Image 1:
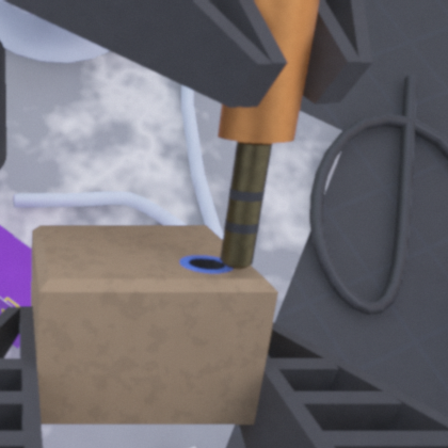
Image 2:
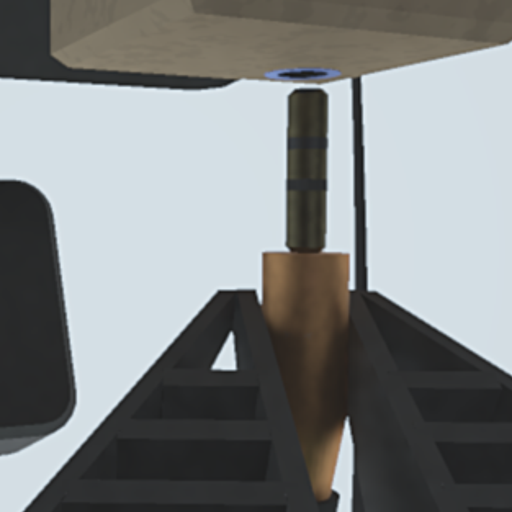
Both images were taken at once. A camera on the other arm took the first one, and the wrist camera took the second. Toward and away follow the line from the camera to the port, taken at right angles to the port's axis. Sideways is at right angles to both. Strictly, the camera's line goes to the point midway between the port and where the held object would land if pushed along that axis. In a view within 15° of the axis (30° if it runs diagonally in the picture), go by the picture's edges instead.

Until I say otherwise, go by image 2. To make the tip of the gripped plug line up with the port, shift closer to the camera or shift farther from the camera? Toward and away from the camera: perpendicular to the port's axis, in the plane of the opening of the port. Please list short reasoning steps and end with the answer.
Image 2: leading end at (308, 89), port at (302, 73)
Image 1: leading end at (235, 265), port at (206, 264)
Let g be the gap along the axis, d the offset away from image 2's camera, and s the offset to the right in image 2
s ≈ 0.5 mm
In image 2 it looks 1.3 mm out along the axis: 0.99 g + 0.15 d = 1.3
In image 1 it looks 3.1 mm across the axis (right is positive): 0.81 d + 0.58 s = 3.1
Solving: g = 0.8 mm, d = 3.5 mm
So: Closer
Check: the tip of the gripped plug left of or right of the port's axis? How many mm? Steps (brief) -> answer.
Leading end at (308, 89), port at (302, 73)
Gap along the axis ≈ 0.8 mm
Pushed straight in, it lands at (308, 79)
Its miss has a component of 5.7 px right
Scale that way ≈ 12.25 px/mm
Offset = 5.7 / 12.25 = 0.5 mm
So: 0.5 mm right
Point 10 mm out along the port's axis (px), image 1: (217, 178)
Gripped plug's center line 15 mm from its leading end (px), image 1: (256, 127)
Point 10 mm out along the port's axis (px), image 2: (300, 196)
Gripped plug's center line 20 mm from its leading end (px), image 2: (304, 322)
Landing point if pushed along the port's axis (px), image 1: (234, 272)
